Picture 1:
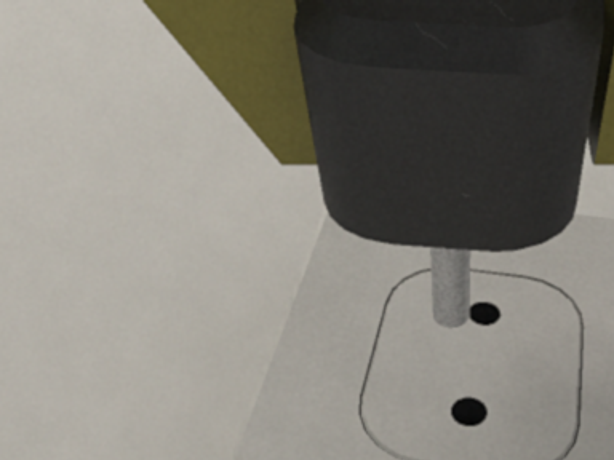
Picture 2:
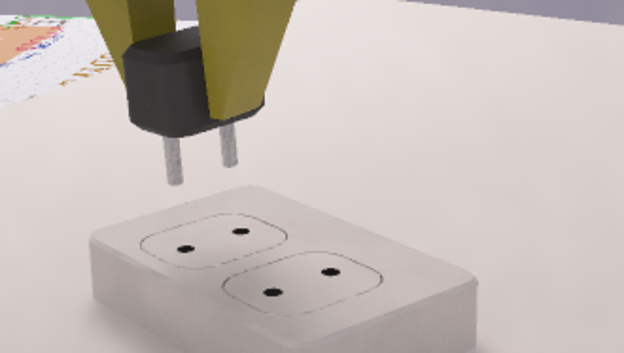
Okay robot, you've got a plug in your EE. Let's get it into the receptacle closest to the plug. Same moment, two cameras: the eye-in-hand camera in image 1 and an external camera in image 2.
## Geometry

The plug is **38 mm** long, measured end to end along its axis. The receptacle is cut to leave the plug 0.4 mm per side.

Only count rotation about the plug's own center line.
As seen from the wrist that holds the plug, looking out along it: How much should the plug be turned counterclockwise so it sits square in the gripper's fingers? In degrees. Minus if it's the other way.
6
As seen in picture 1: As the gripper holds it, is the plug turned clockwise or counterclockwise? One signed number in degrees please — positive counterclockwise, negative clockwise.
-6
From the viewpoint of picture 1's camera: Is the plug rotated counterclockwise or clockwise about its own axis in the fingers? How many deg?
clockwise, 6 degrees
